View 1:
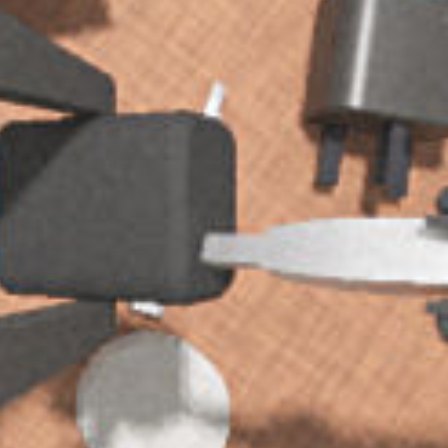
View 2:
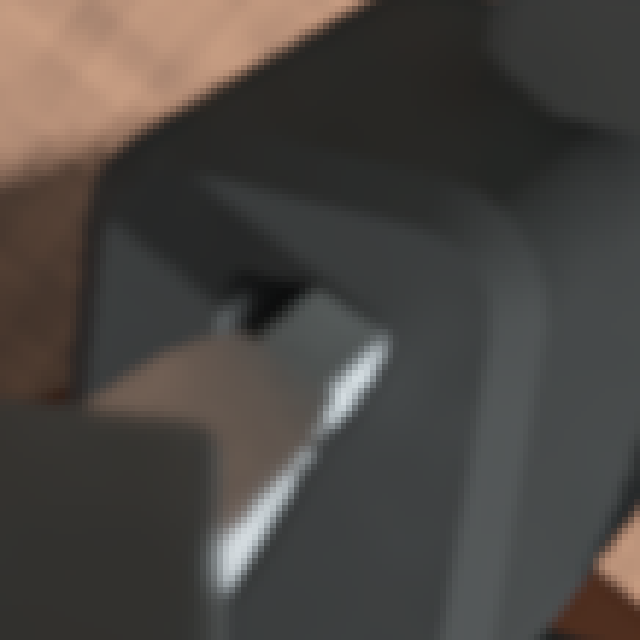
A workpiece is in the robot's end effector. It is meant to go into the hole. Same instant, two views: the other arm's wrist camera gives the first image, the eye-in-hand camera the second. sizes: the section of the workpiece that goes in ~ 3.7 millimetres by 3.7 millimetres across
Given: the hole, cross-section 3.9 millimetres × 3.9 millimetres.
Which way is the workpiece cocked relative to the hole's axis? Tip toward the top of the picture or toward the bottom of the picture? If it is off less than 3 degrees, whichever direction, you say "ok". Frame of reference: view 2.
ok

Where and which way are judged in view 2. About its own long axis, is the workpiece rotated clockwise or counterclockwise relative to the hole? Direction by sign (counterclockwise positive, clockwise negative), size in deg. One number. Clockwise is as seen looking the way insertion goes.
-21

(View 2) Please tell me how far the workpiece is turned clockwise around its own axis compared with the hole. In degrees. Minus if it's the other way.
21

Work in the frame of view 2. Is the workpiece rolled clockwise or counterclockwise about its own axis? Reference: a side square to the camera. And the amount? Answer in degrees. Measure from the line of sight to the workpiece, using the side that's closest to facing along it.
Counterclockwise, 15 degrees

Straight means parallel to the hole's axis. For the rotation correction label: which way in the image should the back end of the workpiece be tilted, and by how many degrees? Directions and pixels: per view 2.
Left, 2°

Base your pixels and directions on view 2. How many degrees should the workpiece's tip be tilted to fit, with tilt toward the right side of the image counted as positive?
2°
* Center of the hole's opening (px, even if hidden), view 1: [216, 251]
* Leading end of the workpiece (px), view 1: [209, 251]
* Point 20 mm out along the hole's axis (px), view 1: [365, 256]
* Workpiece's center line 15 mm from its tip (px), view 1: [319, 255]
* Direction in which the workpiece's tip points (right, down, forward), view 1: [-0.85, 0.00, 0.53]
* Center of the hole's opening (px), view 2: [269, 321]
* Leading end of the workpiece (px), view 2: [332, 346]
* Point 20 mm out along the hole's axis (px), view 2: [53, 488]
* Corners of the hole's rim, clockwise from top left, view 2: [230, 264], [320, 287], [308, 378], [219, 355]
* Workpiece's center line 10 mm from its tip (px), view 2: [245, 427]
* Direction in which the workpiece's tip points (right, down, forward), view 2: [0.36, -0.38, 0.85]
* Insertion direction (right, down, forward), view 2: [0.39, -0.37, 0.84]
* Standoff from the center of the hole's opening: 0.2 mm
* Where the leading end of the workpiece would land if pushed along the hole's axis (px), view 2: [334, 344]
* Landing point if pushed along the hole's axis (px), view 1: [207, 251]
